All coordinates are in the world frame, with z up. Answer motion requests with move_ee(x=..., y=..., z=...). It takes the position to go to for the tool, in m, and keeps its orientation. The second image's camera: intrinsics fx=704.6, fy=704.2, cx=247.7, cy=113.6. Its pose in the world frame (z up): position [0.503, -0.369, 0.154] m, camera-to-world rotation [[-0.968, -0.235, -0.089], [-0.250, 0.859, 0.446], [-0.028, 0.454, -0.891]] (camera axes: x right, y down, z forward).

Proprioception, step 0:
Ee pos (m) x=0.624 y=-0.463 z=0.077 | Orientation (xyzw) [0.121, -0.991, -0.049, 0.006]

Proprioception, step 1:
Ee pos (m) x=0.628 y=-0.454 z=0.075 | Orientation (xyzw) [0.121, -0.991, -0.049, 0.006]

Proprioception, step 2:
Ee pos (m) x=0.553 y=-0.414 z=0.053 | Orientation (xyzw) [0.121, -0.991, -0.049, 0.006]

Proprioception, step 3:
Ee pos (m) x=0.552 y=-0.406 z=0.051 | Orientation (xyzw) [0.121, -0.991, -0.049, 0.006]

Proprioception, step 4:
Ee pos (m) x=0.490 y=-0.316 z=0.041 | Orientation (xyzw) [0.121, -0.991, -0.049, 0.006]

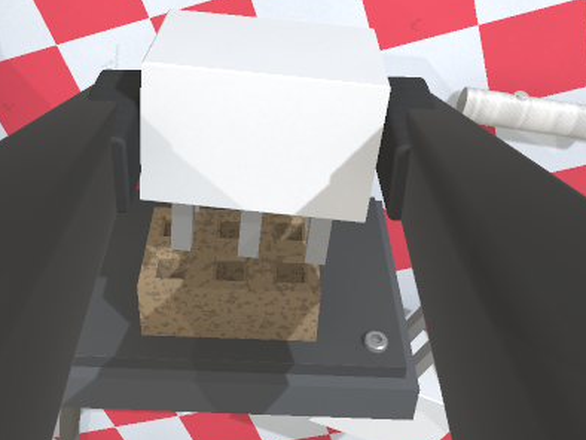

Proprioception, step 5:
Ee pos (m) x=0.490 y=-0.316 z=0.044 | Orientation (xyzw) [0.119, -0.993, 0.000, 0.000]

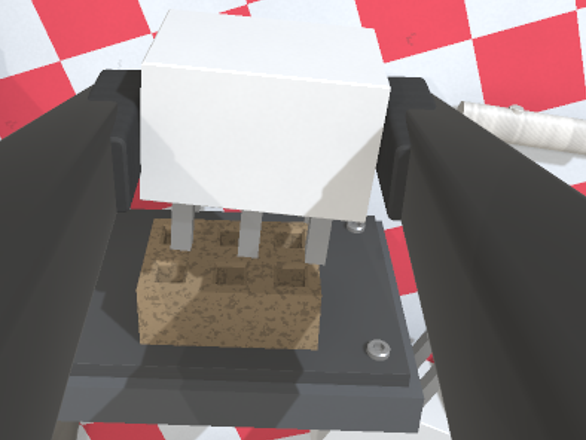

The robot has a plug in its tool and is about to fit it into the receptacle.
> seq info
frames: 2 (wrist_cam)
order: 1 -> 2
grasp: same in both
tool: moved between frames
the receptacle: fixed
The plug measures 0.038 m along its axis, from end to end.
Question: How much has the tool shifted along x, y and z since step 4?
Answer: x=0.000 y=0.000 z=0.003
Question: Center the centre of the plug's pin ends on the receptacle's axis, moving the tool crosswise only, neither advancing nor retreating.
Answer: move_ee(x=0.494, y=-0.315, z=0.036)
